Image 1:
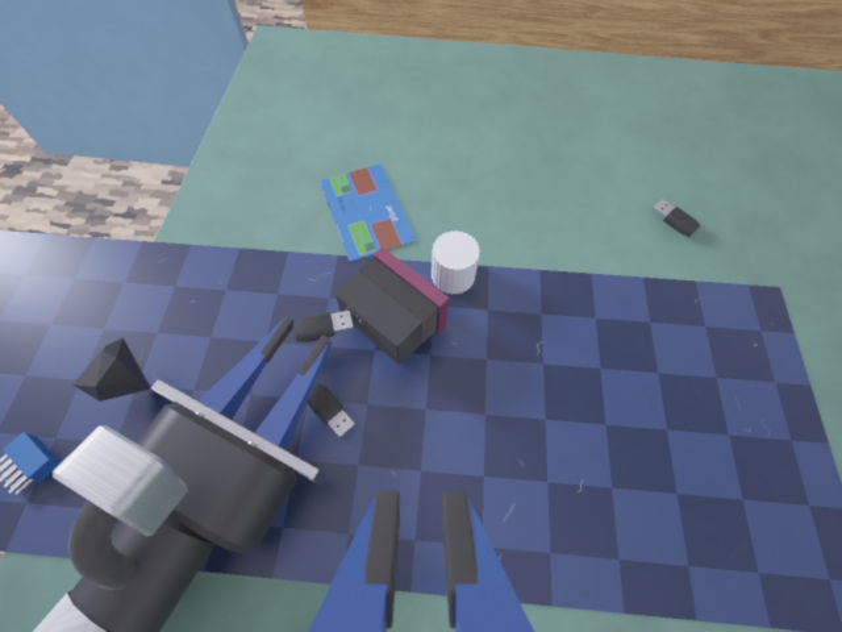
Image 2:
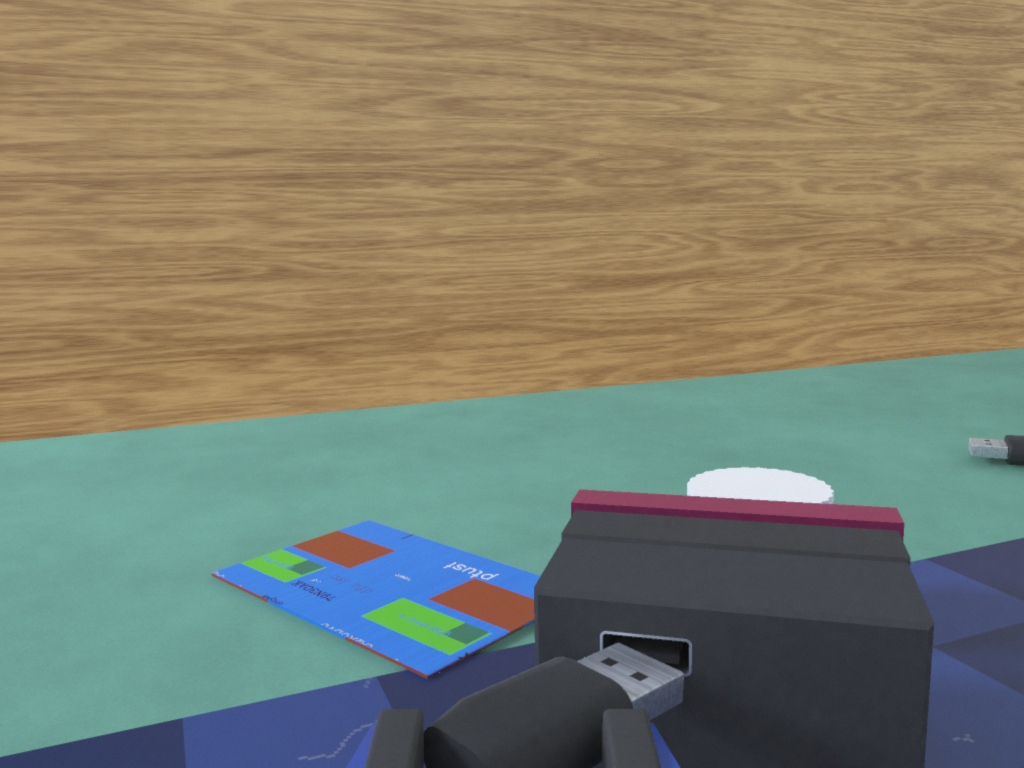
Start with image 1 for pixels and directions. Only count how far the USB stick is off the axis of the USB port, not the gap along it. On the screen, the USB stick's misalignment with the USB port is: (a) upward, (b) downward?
(b) downward
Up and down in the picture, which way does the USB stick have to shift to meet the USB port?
Up
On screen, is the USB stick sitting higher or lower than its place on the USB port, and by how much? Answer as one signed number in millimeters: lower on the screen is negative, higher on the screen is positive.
-1 mm
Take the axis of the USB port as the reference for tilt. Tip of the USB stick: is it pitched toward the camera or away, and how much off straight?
Toward, 13°
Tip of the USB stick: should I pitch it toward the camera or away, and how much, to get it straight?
Away, 13°
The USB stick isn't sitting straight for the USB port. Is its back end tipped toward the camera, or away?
Away
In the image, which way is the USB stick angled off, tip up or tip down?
Tip down
